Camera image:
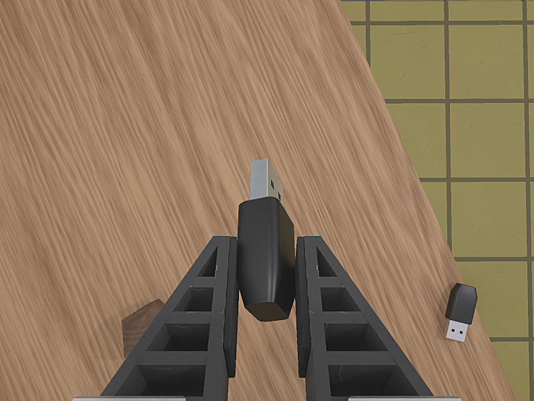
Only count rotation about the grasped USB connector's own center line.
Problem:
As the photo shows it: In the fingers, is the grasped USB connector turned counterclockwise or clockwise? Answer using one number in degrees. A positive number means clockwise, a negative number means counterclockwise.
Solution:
-19.4

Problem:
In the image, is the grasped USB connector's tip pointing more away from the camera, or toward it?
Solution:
Away

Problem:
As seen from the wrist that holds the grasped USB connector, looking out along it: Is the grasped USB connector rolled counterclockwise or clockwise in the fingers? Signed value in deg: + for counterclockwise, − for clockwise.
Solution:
19.4

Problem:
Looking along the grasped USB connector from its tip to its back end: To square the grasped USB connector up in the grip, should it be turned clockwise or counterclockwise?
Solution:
Counterclockwise

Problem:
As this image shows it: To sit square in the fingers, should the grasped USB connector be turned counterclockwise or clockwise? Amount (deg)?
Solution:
Clockwise, 19.4°
